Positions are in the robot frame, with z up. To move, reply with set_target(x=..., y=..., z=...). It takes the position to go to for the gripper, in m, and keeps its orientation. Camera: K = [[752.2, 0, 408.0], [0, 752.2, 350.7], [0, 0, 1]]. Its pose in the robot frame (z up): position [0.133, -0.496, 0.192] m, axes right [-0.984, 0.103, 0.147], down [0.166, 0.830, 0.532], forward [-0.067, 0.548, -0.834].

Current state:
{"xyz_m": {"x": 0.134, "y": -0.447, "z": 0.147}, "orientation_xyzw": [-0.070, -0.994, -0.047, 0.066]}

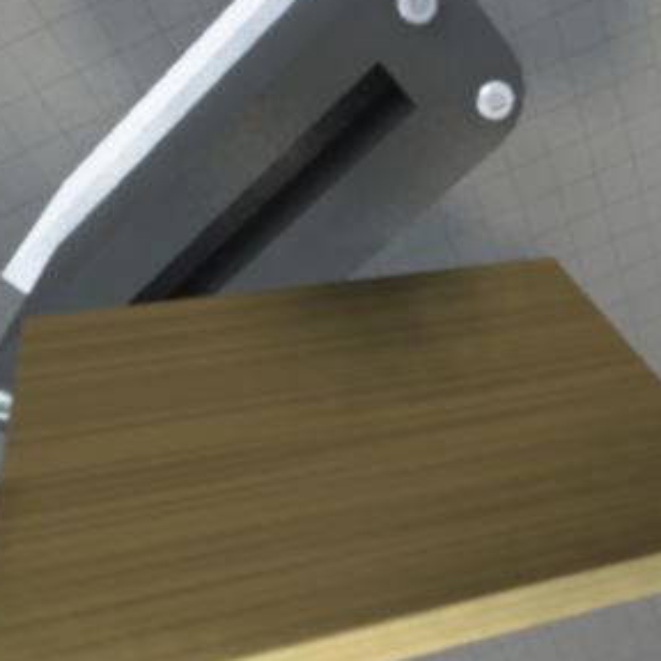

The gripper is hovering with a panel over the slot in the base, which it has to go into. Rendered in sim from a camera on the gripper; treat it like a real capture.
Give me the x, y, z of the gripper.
{"x": 0.134, "y": -0.447, "z": 0.147}
